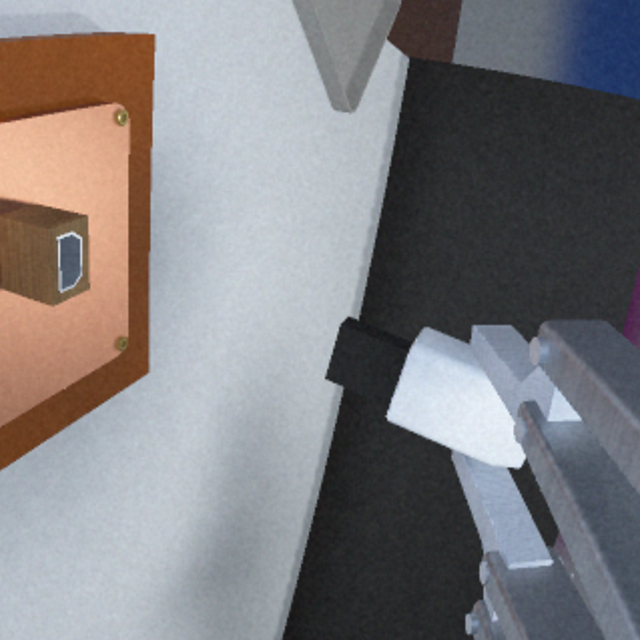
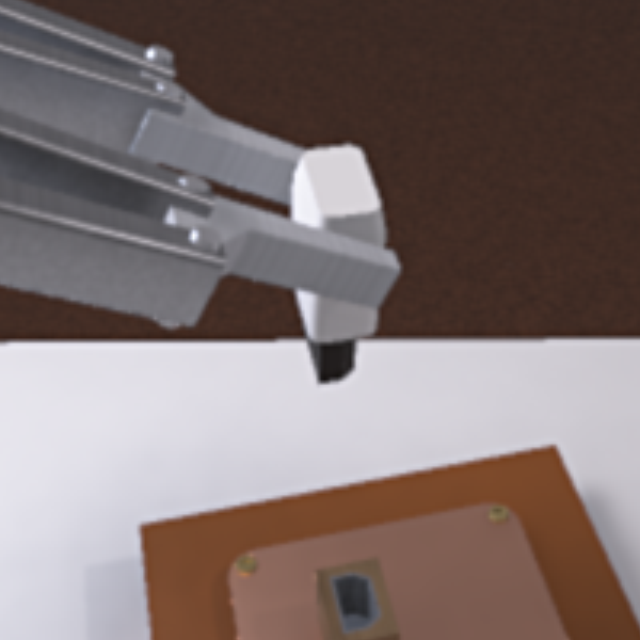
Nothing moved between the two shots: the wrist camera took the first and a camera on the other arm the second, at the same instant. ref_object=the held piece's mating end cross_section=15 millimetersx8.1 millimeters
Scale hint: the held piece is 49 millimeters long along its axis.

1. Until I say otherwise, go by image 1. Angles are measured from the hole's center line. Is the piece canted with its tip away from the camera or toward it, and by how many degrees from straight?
Tip toward the camera, 6°
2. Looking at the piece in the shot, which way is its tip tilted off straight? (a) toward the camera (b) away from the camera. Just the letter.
a
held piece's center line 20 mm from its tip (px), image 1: [418, 378]
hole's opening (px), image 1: [70, 260]
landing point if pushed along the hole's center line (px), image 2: [341, 603]
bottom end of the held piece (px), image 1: [338, 344]
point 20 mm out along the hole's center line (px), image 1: [123, 275]
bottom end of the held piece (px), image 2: [329, 354]
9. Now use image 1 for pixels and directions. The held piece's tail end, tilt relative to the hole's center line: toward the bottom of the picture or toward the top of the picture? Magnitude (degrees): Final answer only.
6° down
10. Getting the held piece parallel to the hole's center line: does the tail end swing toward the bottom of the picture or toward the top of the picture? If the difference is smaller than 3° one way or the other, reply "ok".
up
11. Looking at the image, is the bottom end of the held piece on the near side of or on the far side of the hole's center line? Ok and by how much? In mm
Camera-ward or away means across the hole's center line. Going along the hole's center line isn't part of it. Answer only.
3.5 mm to the near side
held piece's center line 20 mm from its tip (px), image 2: [333, 289]
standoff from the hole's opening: 85.9 mm
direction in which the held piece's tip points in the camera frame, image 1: [-0.87, -0.37, 0.33]
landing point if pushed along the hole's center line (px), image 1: [61, 263]
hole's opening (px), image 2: [356, 600]
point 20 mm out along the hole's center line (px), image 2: [354, 550]
